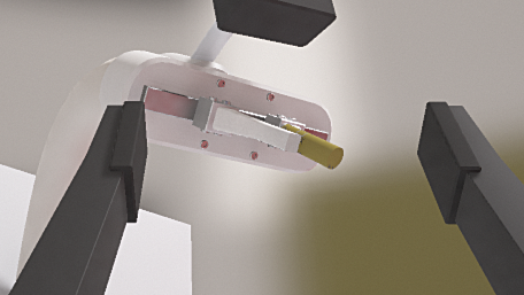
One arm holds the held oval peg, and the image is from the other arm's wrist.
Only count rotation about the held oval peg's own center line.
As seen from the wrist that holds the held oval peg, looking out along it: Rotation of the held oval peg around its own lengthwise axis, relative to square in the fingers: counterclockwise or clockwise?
Counterclockwise
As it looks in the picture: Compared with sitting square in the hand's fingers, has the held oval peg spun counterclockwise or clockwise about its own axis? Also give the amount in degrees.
Clockwise, 17°
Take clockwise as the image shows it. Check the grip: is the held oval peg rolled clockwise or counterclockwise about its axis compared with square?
Clockwise
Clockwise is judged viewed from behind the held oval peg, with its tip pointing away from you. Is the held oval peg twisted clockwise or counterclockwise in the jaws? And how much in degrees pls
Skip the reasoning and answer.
Counterclockwise, 17°
